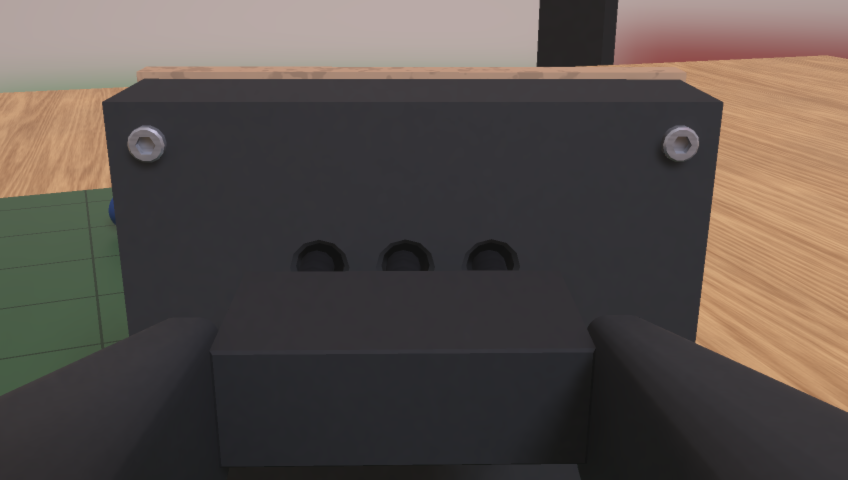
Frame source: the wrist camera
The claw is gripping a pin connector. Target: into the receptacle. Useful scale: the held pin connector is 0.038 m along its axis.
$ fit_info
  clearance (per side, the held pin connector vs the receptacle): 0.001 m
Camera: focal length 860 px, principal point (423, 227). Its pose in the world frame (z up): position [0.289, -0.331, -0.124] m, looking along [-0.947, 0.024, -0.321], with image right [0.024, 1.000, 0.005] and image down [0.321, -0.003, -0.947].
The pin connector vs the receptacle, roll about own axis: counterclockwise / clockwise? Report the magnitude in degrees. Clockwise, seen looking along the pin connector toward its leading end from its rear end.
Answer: 0°
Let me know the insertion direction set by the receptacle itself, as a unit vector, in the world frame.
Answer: [-1.00, 0.00, 0.00]
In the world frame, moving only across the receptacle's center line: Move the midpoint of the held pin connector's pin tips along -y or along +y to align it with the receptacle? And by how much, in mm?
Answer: +y, 0.3 mm
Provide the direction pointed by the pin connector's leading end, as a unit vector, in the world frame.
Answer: [-1.00, 0.00, 0.00]
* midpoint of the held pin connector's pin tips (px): (403, 266)
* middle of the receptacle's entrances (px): (405, 267)
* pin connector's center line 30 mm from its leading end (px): (403, 369)
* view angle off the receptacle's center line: 21°
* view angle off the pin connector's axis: 22°
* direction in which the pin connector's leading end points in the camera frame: [-0.02, -0.32, 0.95]
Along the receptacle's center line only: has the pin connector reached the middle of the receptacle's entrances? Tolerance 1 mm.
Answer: yes
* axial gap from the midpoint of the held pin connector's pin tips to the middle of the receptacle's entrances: 0.2 mm
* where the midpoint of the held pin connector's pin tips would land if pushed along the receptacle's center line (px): (403, 265)
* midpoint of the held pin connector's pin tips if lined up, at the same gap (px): (405, 267)
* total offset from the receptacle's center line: 0.4 mm
